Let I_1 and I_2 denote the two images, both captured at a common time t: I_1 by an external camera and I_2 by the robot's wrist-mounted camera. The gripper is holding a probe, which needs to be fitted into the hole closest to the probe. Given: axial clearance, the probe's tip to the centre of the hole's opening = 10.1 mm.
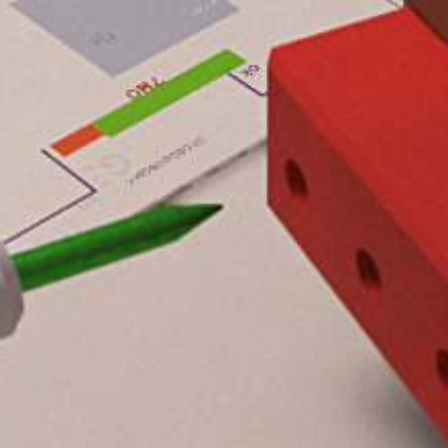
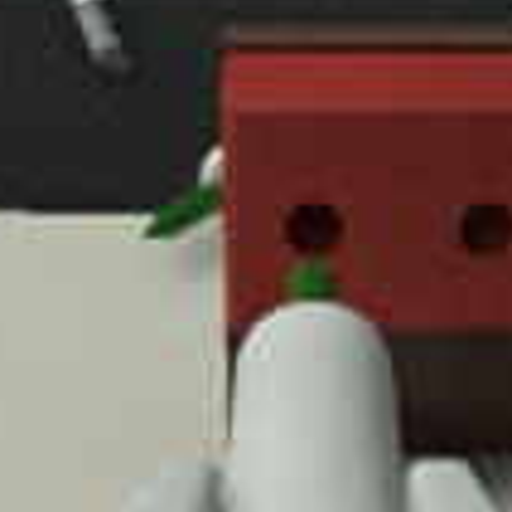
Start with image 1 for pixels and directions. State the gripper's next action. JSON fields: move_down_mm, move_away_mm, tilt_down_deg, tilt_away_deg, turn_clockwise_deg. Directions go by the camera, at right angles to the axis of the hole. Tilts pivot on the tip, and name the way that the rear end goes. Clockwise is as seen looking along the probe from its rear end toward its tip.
{"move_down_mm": 0.2, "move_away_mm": 0.1, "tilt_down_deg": 0, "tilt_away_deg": 0, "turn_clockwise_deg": 0}
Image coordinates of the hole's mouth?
[296, 182]
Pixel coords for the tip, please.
[222, 206]
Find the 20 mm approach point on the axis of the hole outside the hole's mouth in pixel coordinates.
[147, 232]
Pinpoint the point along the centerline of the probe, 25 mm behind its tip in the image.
[29, 270]
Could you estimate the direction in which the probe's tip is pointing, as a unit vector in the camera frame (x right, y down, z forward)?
[0.91, -0.29, 0.30]
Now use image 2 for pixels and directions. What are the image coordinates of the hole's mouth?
[313, 230]
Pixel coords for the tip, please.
[313, 260]
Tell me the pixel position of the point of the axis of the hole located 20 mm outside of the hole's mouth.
[314, 296]
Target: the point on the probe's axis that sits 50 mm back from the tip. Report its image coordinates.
[313, 482]
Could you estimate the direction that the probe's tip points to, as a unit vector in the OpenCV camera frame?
[0.00, -0.40, 0.92]
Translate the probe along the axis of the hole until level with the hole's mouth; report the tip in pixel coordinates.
[313, 228]
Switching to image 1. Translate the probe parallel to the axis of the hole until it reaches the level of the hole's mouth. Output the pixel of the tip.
[296, 181]
